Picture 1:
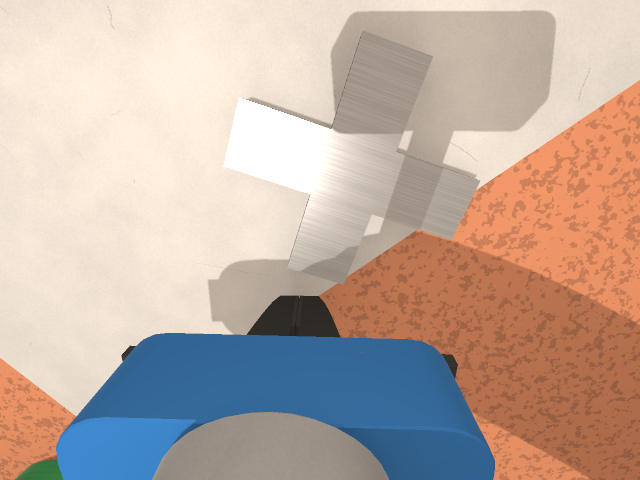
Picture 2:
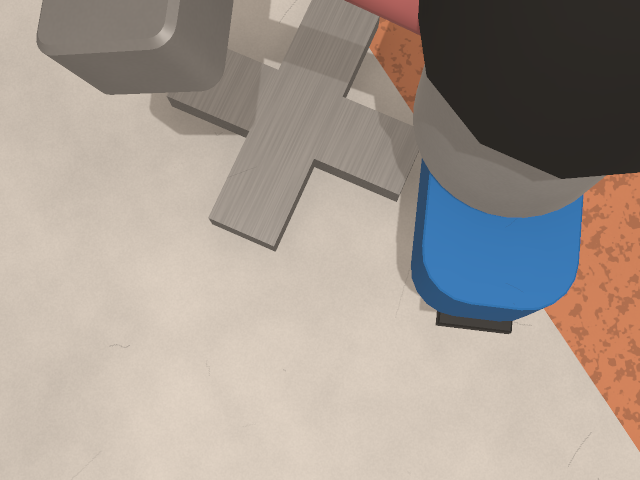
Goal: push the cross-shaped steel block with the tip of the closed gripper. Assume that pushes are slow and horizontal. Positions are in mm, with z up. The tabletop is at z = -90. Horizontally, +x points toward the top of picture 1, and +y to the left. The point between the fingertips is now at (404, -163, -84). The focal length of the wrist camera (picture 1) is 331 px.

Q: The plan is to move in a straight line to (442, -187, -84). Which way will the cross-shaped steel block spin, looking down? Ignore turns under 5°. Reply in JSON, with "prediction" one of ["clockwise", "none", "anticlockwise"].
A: {"prediction": "anticlockwise"}
